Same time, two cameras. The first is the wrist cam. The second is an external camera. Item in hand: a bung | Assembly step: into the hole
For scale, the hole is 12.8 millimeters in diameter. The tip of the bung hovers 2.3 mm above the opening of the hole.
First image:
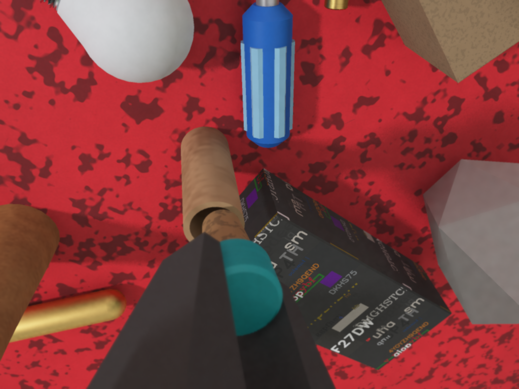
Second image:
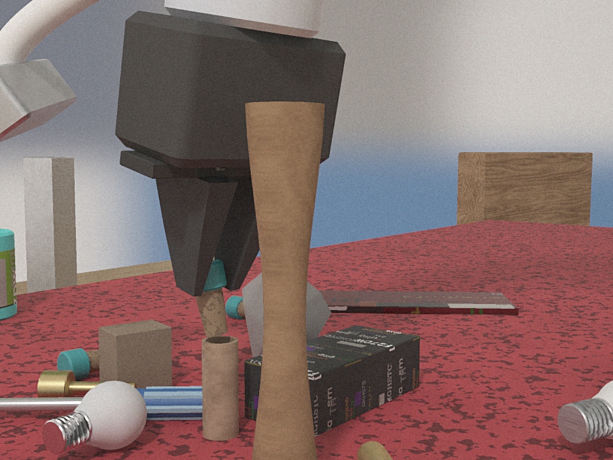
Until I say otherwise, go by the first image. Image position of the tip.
(221,226)
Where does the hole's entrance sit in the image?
(214,226)
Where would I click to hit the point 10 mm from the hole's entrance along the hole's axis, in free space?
(217,252)
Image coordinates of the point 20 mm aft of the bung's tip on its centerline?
(232,270)
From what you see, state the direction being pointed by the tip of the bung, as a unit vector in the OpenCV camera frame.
[-0.19, -0.40, 0.90]
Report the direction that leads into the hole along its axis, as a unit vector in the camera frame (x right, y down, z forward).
[-0.16, -0.56, 0.81]
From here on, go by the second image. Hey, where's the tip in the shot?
(216,334)
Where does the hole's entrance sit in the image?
(220,340)
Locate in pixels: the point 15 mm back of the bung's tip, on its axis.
(210,300)
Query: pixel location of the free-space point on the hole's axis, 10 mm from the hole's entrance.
(219,317)
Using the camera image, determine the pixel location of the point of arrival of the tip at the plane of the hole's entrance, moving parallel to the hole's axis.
(216,339)
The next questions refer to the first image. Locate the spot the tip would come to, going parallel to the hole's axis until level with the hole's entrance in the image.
(220,221)
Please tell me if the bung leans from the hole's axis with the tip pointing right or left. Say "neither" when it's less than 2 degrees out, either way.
Left
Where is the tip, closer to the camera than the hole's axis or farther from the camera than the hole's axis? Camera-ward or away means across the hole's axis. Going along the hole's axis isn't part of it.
Closer
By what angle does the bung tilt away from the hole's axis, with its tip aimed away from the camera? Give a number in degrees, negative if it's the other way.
10
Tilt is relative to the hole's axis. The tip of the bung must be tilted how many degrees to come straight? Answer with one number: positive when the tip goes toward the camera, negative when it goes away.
+10°
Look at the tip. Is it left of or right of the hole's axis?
Right
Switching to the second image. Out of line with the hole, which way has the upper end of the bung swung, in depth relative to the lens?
Away from the lens
